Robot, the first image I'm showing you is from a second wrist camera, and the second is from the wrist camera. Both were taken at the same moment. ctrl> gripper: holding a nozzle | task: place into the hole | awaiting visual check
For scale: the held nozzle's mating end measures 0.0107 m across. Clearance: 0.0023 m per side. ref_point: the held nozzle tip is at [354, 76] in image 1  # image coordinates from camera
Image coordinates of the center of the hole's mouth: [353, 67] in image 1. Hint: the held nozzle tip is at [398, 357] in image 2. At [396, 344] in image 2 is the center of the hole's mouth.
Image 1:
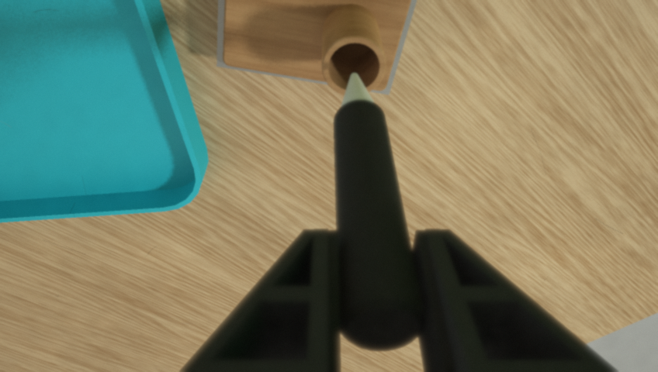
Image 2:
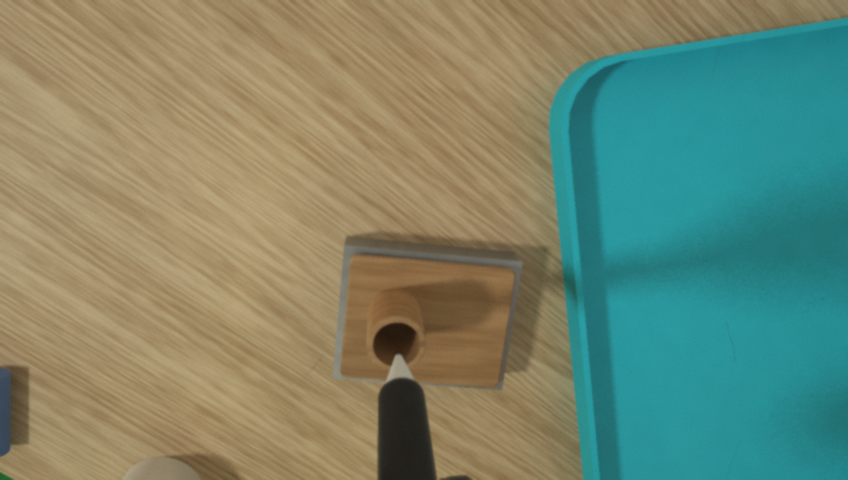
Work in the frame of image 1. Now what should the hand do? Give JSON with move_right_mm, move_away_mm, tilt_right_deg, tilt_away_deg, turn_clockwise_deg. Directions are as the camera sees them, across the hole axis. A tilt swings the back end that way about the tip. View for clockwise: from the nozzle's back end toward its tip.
{"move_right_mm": 0.1, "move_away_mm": 0.9, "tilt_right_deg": 0, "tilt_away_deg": 0, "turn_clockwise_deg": 0}
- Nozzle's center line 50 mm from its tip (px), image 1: [366, 188]
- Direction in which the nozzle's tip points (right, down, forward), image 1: [-0.01, -0.63, 0.78]
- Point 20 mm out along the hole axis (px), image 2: [399, 373]
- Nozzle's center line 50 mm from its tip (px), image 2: [405, 455]
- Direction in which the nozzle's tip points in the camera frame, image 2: [-0.07, -0.24, 0.97]
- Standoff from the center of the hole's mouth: 8 mm
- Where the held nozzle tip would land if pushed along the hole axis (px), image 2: [397, 347]
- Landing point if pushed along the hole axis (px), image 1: [353, 64]
